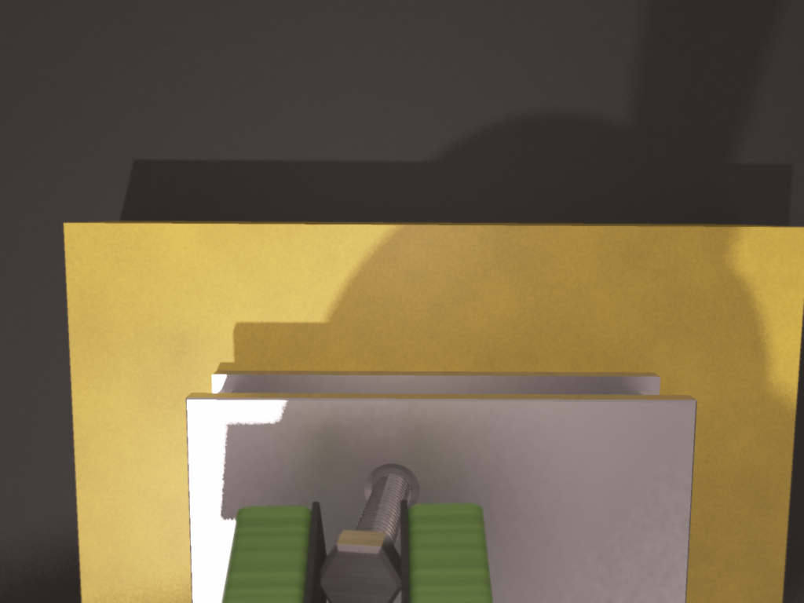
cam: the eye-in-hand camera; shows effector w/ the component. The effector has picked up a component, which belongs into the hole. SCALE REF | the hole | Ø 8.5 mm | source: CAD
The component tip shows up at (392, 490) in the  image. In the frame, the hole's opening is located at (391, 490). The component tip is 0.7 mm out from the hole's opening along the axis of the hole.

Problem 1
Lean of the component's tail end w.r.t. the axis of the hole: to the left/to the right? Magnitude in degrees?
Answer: left, 8 degrees
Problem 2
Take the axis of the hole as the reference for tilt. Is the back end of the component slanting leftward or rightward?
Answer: It slants leftward.
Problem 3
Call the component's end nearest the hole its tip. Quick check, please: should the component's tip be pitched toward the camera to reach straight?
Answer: No
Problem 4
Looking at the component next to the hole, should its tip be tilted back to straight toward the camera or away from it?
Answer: Its tip should be tilted back away from the camera.
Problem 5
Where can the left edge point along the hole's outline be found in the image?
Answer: (371, 489)
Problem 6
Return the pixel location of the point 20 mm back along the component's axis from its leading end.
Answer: (376, 534)
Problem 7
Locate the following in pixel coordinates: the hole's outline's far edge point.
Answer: (391, 509)
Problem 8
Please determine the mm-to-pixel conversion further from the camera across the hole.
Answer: 4.6
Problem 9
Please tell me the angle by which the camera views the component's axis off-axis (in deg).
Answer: 24 degrees
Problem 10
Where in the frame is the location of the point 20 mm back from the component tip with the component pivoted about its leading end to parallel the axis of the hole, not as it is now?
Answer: (391, 531)
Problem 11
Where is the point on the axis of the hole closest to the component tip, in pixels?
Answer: (391, 491)
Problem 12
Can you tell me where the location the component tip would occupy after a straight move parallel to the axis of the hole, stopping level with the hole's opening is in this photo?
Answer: (392, 489)
